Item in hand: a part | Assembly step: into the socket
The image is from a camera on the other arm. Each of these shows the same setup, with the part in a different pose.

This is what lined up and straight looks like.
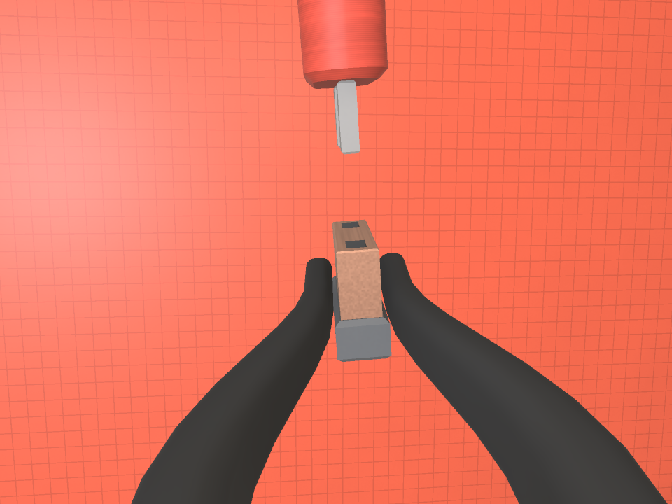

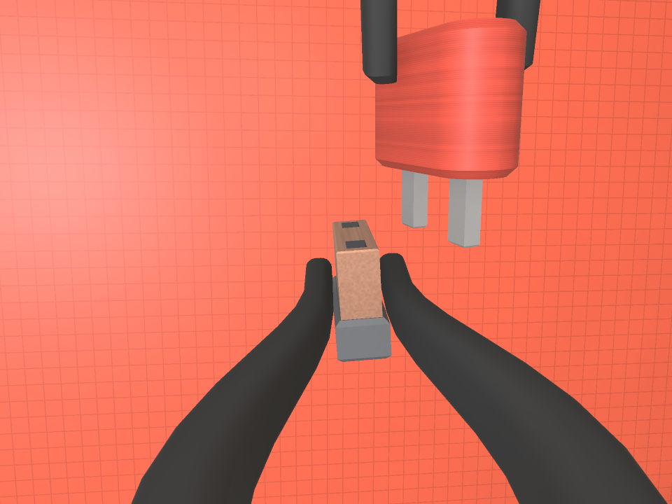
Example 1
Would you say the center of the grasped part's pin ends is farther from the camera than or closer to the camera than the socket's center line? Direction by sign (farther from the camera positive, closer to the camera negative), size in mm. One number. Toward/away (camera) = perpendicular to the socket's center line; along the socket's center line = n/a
-6.7
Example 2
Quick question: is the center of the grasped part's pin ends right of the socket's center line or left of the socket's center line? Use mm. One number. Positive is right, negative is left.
20.5
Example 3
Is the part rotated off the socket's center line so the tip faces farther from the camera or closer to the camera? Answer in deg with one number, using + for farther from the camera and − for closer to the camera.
0
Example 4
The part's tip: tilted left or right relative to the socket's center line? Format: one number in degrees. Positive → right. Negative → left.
-3
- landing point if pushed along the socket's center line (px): (436, 236)
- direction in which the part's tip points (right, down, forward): [0.02, 0.97, 0.26]

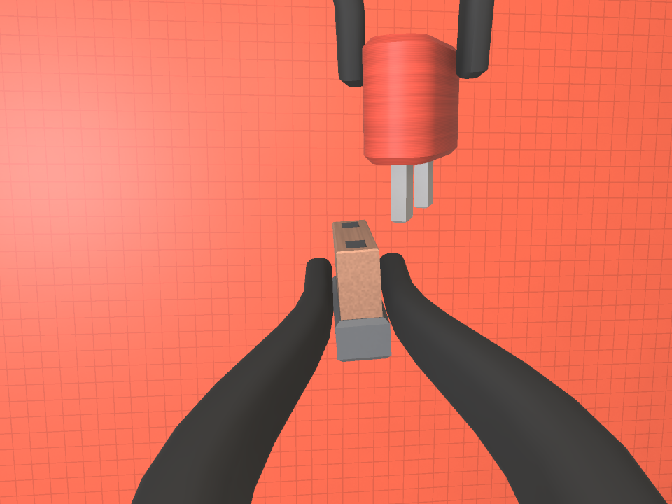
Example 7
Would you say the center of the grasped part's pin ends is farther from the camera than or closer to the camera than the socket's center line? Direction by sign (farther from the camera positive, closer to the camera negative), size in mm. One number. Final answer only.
16.1
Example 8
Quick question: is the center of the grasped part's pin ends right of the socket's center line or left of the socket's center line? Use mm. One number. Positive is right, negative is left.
16.4
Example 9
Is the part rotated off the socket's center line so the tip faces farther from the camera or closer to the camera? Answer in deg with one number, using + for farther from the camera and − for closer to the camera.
0
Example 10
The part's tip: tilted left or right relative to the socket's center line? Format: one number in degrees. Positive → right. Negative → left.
-2
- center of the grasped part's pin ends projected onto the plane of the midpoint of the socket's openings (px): (413, 217)
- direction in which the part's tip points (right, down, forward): [0.03, 0.97, 0.26]

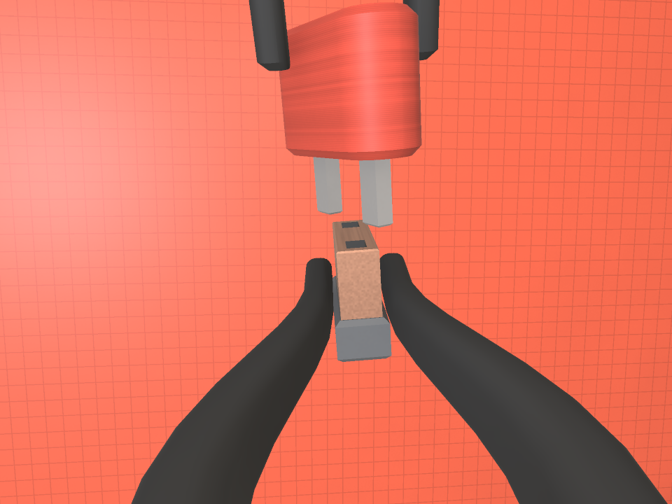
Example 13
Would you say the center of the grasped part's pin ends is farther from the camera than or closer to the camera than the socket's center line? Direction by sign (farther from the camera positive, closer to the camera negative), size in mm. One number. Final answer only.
-4.6
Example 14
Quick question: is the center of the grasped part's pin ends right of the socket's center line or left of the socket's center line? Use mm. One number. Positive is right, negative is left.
0.1
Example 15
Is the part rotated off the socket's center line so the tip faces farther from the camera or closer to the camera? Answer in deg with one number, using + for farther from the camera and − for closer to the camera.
0
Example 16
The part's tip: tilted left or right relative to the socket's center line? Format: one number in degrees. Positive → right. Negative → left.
0
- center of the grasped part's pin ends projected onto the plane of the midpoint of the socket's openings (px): (353, 237)
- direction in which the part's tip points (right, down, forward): [0.07, 0.96, 0.26]

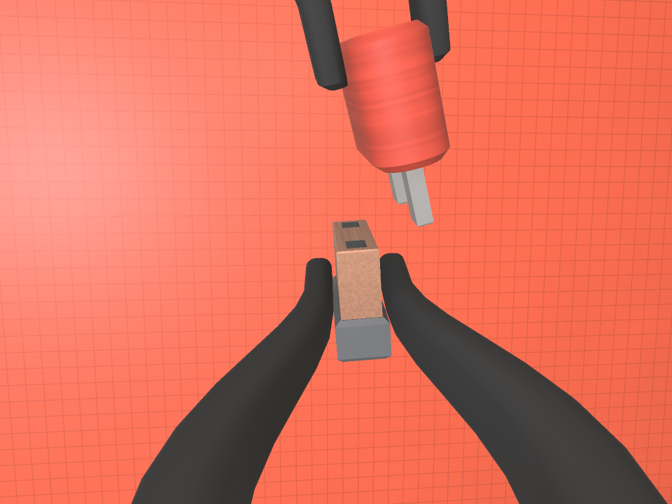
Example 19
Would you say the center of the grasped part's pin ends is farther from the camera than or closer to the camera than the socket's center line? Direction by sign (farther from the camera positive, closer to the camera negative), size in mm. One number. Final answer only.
6.9
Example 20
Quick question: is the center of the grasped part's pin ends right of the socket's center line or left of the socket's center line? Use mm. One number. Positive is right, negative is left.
15.6
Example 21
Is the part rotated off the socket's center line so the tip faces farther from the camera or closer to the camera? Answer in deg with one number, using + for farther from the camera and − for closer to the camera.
6
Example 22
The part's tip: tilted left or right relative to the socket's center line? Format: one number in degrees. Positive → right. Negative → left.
10
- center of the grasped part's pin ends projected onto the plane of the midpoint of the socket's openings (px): (412, 224)
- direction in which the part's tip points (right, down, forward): [0.25, 0.91, 0.34]

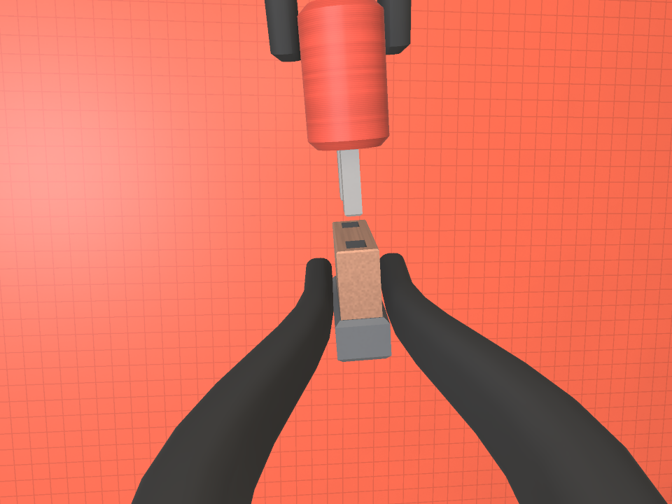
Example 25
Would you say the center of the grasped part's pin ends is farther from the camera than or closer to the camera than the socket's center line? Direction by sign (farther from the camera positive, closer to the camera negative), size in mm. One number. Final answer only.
0.3
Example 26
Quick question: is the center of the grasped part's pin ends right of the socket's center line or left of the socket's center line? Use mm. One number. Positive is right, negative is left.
-0.2
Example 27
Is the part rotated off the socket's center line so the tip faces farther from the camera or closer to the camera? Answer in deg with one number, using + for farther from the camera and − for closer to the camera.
0
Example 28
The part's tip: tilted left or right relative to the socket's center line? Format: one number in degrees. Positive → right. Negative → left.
0
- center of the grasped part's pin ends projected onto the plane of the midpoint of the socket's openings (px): (351, 233)
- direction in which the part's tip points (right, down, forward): [0.07, 0.96, 0.26]

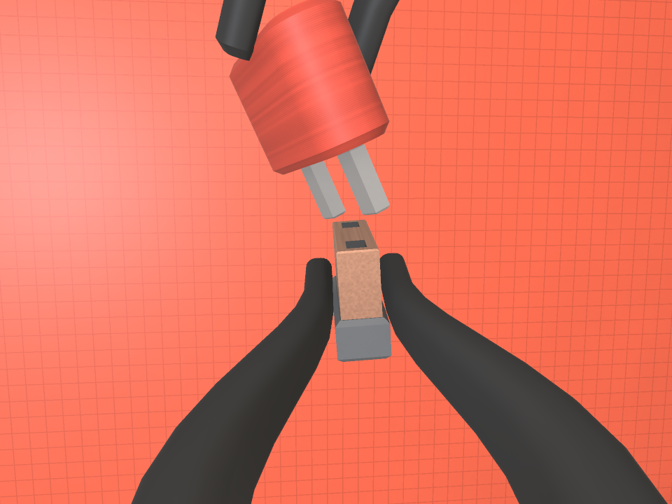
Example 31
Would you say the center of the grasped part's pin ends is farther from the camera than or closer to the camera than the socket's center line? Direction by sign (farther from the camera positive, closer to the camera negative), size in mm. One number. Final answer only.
-4.2
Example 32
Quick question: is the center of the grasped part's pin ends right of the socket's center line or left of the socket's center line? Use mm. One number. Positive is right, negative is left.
0.7
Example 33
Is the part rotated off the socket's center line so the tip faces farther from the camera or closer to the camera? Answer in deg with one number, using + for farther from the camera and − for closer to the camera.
-2
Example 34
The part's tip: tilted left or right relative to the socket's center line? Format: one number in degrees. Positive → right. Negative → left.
20
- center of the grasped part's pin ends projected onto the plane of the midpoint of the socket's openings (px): (355, 237)
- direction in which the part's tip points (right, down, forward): [0.40, 0.89, 0.21]

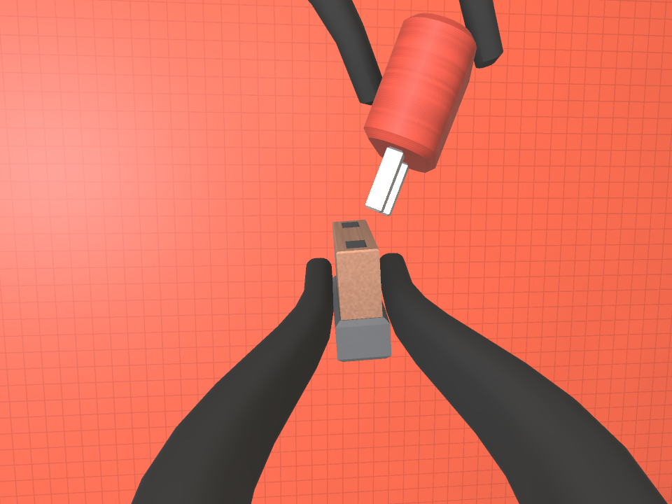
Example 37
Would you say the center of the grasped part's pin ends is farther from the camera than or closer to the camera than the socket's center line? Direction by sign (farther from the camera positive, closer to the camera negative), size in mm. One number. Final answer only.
5.9
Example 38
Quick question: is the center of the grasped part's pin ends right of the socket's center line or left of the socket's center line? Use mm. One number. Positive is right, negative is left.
7.0
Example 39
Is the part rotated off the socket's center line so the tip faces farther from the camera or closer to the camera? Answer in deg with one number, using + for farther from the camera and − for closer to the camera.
-11
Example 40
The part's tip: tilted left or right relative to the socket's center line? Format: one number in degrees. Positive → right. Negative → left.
-24
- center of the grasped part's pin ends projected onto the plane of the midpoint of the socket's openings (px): (379, 227)
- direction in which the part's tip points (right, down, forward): [-0.35, 0.93, 0.09]
